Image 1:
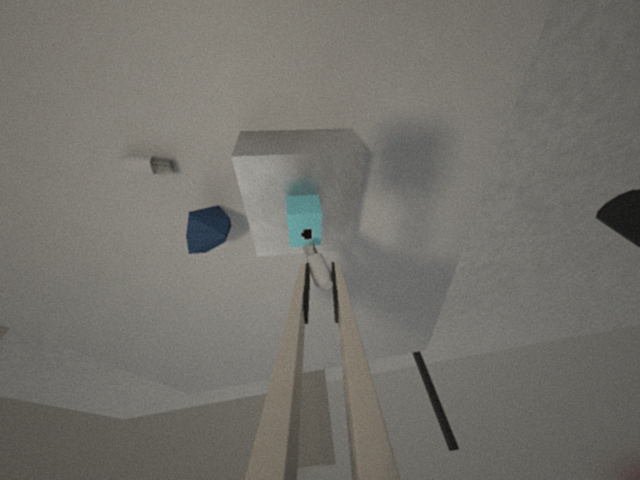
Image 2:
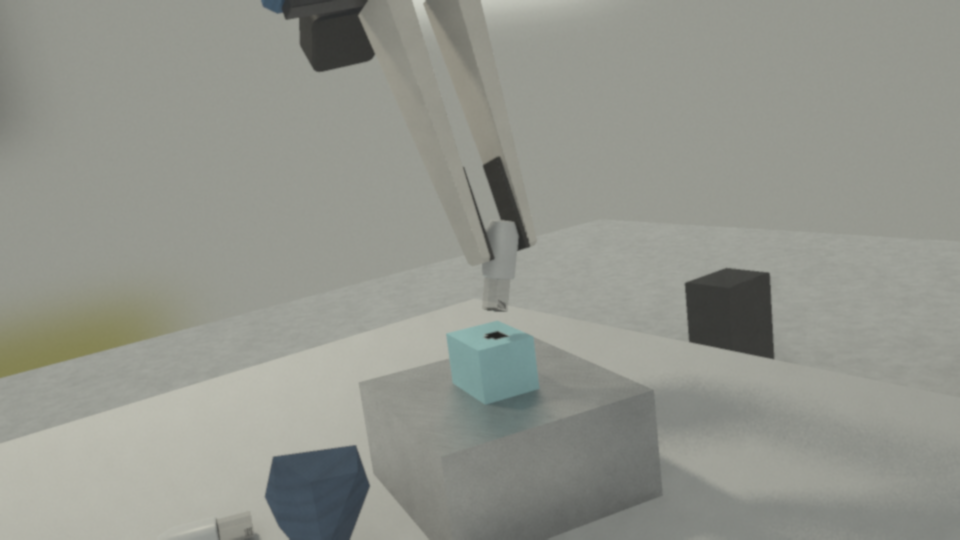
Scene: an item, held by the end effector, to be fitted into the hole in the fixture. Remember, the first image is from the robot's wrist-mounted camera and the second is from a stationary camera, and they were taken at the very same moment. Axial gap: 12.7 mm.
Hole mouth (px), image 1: (307, 234)
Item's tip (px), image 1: (308, 246)
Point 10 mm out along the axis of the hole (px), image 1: (308, 242)
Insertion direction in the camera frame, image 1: [-0.11, -0.70, 0.71]
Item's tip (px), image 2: (495, 309)
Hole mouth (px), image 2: (496, 335)
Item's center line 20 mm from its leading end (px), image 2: (498, 266)
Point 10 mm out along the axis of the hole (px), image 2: (494, 314)
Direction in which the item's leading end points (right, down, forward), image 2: [-0.08, 0.99, 0.12]
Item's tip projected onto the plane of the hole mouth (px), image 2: (498, 336)
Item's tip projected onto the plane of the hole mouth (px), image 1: (307, 236)

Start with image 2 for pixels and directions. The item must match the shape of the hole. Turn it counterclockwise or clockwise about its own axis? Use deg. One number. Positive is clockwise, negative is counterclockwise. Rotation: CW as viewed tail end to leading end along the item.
3

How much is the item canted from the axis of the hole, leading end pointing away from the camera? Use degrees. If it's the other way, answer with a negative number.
-5

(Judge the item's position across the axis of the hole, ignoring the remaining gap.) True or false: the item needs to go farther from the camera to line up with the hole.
True

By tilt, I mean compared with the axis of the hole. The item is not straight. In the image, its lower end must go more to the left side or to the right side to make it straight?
right
